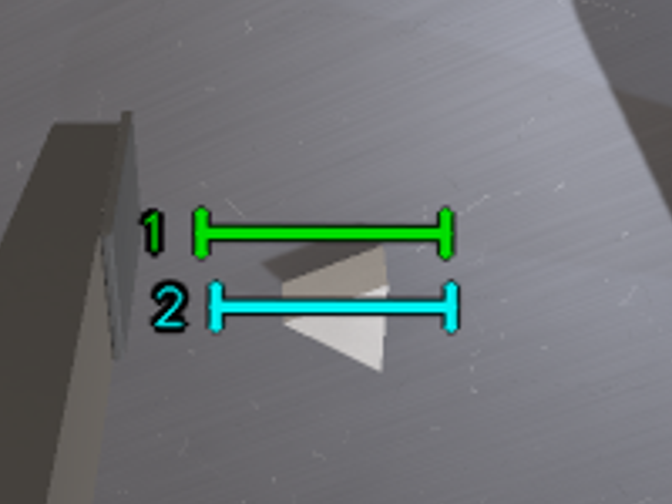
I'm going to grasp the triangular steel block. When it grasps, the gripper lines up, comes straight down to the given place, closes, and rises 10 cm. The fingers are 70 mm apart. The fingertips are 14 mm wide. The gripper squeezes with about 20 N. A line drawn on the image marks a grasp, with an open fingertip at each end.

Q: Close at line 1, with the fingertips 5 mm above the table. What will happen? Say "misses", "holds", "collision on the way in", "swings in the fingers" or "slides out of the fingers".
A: misses
